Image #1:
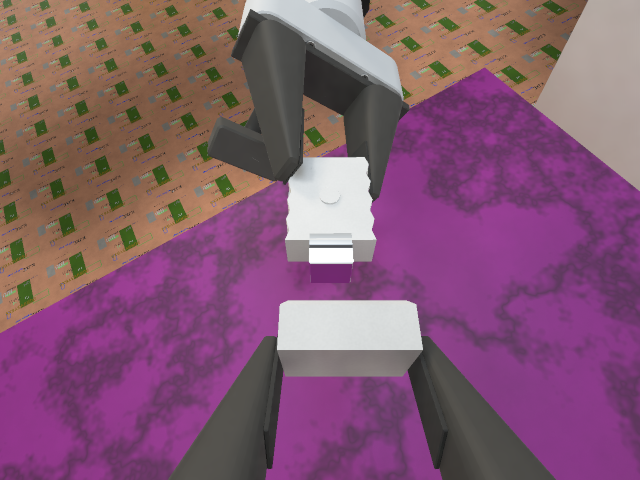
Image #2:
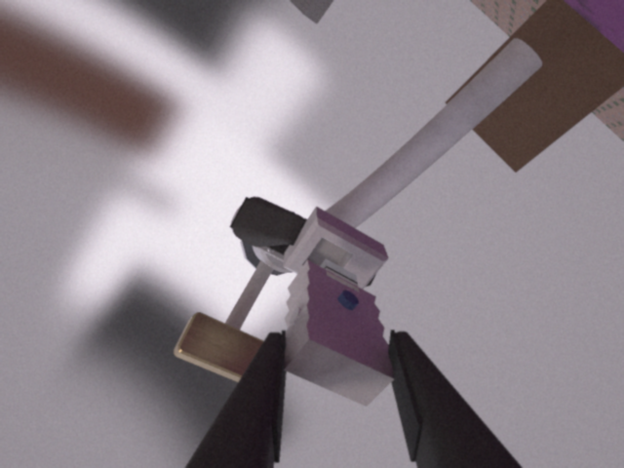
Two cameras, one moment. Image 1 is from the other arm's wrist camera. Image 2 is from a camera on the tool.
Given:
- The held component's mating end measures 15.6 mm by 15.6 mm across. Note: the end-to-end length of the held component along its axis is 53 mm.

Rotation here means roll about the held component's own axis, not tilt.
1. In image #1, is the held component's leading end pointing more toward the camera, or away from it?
Toward

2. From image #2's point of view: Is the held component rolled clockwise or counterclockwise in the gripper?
Clockwise
